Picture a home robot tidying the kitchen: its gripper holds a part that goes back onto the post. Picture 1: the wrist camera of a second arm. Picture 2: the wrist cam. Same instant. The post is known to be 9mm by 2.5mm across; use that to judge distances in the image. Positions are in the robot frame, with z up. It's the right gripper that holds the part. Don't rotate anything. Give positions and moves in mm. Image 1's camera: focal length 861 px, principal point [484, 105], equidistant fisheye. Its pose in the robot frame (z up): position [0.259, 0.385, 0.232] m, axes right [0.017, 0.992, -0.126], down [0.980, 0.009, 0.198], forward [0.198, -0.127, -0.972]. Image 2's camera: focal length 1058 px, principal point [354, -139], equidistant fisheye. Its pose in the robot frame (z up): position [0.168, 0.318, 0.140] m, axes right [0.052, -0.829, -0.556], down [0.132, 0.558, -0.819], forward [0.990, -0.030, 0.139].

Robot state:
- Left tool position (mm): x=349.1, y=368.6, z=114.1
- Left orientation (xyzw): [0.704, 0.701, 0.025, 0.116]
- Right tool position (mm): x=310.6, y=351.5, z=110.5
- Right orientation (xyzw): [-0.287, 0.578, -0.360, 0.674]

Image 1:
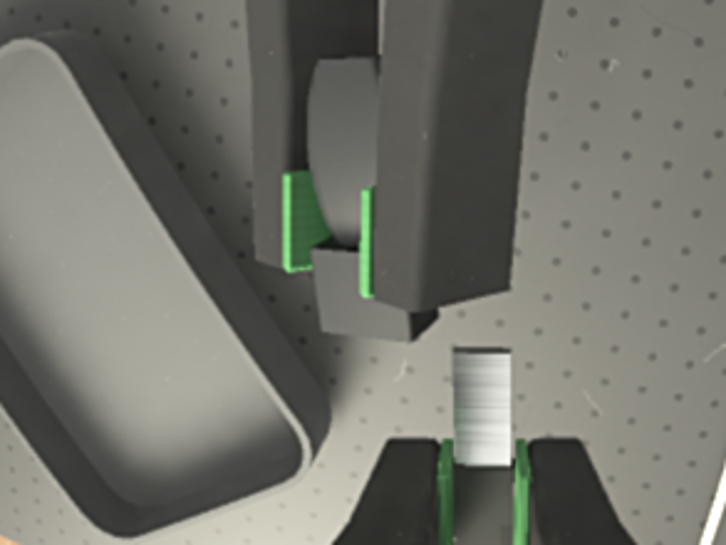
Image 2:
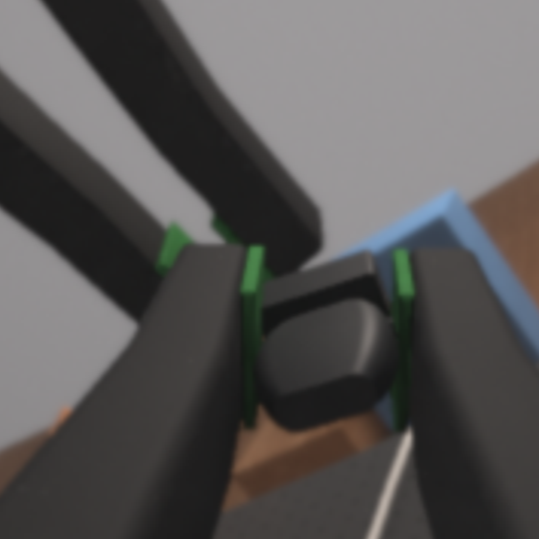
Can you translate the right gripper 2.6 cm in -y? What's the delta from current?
x=0.0, y=-26.0, z=0.0

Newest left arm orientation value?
[0.704, 0.701, 0.025, 0.116]

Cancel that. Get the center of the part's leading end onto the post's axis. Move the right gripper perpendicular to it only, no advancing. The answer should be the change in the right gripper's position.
x=-0.1, y=16.8, z=3.5
